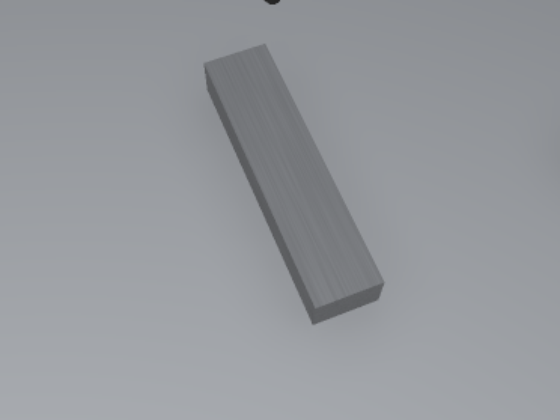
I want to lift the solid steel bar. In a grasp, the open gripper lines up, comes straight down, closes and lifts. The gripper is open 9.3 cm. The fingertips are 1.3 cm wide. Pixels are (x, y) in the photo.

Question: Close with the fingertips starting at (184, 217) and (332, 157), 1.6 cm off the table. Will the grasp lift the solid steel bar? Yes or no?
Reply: Yes
